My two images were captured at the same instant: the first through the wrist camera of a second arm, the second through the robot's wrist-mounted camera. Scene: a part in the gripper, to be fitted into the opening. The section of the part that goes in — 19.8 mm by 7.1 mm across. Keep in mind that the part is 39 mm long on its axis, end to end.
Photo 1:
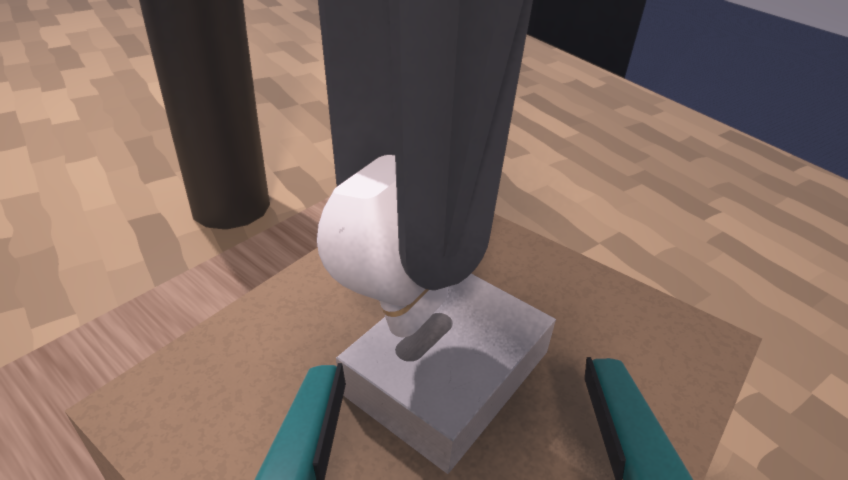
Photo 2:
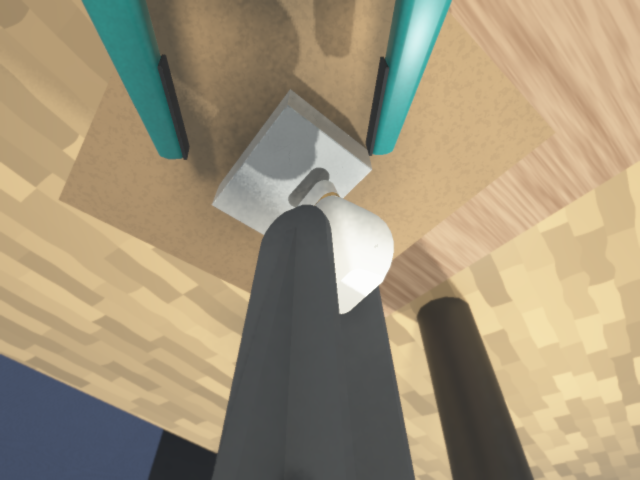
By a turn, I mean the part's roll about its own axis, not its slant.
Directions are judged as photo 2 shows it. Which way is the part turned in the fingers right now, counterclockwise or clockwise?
Counterclockwise
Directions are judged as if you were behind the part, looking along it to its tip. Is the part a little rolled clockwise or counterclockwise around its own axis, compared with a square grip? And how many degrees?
21 degrees counterclockwise
